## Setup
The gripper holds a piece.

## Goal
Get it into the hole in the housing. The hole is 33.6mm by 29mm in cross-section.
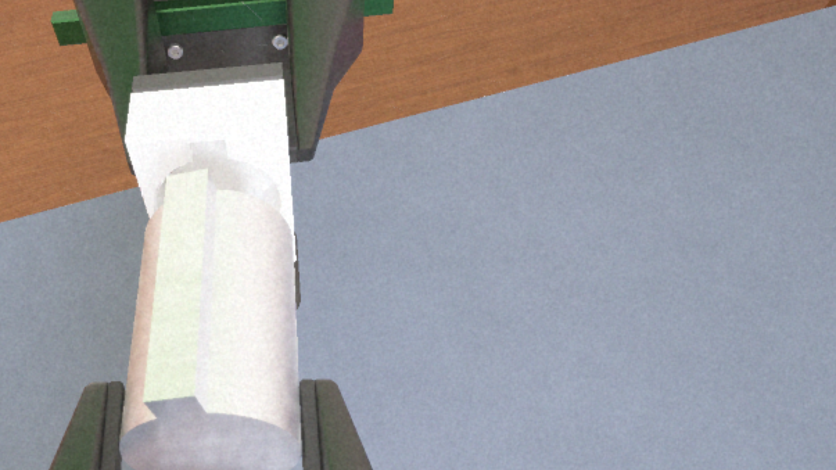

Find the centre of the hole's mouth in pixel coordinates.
(219, 208)
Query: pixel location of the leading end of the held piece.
(219, 243)
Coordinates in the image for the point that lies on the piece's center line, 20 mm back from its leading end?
(215, 328)
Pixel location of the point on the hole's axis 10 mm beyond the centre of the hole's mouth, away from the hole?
(219, 240)
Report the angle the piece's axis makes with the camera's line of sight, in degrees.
48.9
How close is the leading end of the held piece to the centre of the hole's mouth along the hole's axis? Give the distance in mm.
24.1 mm
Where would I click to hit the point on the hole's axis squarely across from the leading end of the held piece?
(218, 290)
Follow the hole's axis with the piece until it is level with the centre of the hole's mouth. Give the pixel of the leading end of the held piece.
(220, 158)
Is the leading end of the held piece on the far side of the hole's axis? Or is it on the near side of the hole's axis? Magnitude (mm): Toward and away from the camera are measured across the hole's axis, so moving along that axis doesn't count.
15.0 mm to the near side
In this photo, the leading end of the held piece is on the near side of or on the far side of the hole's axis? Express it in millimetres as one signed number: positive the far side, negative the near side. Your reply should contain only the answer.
-15.0
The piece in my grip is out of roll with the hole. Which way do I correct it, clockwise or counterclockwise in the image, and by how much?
Clockwise, by 9.1°.
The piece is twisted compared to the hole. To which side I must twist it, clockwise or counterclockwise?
Clockwise
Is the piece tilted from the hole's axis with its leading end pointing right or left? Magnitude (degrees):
1.3 degrees right
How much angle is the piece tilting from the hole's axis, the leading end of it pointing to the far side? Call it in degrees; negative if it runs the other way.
-0.5
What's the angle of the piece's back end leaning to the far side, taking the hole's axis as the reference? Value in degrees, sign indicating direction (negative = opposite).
0.5
